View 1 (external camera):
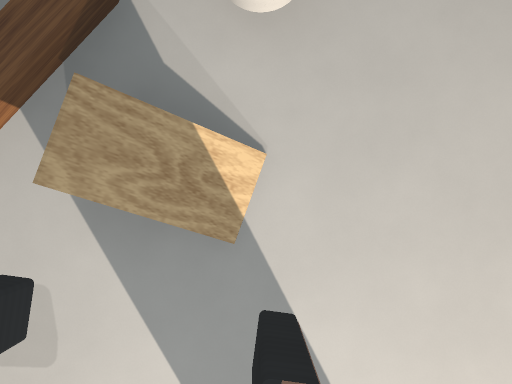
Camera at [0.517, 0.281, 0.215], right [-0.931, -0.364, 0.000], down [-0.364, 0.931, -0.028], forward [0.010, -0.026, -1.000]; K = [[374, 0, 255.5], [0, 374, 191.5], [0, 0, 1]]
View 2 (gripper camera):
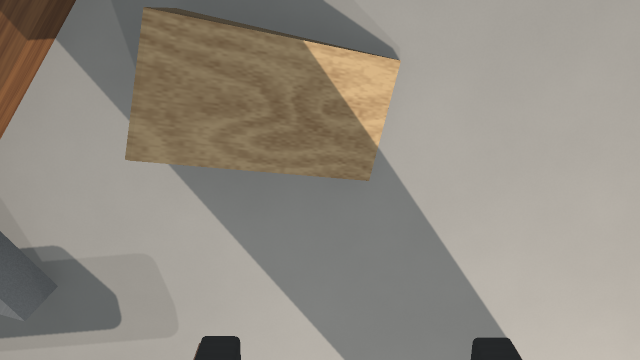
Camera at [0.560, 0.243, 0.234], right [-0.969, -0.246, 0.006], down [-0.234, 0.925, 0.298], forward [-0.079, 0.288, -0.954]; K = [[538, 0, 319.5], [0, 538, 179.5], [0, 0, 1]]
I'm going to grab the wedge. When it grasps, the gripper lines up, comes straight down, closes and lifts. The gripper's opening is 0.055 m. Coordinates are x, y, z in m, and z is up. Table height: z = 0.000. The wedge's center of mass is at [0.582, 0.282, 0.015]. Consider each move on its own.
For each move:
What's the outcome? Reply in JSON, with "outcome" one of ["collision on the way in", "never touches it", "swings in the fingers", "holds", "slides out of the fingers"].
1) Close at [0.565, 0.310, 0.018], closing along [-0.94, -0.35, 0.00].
{"outcome": "slides out of the fingers"}
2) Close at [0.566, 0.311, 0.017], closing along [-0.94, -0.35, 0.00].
{"outcome": "slides out of the fingers"}
